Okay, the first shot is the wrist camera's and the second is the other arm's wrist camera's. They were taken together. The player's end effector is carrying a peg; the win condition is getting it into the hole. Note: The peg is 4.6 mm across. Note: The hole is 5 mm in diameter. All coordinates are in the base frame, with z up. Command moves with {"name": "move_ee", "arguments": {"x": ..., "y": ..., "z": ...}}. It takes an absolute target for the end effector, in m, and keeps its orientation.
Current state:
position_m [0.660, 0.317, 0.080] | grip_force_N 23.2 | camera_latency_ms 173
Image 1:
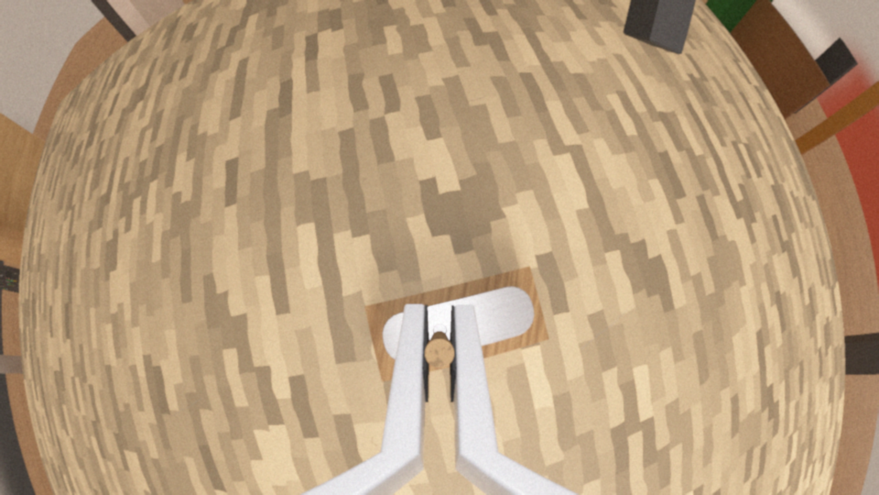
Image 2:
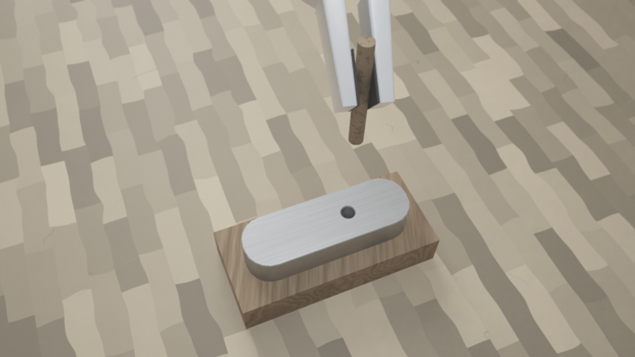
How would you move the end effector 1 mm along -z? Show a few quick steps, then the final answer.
Now at [0.660, 0.317, 0.080]
Move by [0.000, 0.000, -0.001]
x: 0.660 + 0.000 = 0.660
y: 0.317 + 0.000 = 0.317
z: 0.080 - 0.001 = 0.079
So: {"name": "move_ee", "arguments": {"x": 0.660, "y": 0.317, "z": 0.079}}
